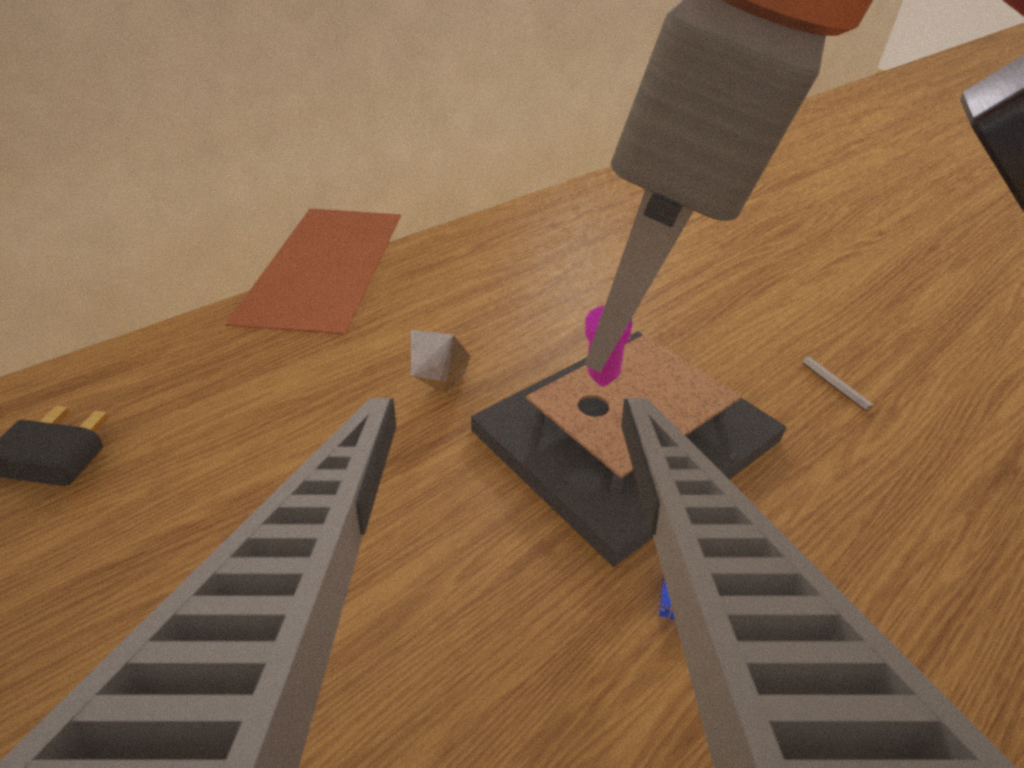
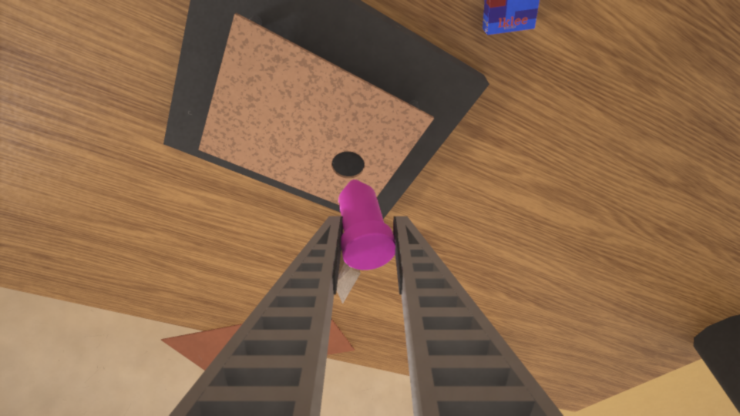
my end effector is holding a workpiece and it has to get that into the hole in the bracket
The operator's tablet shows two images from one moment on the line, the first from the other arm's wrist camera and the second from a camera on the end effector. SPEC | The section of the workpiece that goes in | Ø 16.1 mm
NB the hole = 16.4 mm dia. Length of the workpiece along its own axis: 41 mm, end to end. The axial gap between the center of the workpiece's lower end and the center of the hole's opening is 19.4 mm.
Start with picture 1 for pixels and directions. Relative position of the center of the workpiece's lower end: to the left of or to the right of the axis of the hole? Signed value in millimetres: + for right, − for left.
3
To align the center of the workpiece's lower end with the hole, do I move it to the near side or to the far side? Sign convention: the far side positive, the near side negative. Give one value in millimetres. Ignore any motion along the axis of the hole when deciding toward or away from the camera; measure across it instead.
4
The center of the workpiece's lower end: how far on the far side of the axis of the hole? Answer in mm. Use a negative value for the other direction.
-4
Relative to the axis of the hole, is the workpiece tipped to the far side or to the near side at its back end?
Near side
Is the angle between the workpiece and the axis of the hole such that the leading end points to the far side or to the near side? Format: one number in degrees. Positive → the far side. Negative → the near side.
10
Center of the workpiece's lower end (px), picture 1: [602, 382]
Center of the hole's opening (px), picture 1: [593, 405]
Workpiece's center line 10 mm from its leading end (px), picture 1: [604, 368]
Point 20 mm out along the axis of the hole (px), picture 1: [598, 375]
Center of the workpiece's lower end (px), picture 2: [354, 184]
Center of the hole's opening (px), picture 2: [348, 165]
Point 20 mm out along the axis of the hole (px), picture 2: [346, 191]
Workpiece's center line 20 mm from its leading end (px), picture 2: [361, 214]
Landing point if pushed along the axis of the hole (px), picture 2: [355, 159]
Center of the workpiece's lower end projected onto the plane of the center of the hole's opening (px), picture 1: [597, 412]
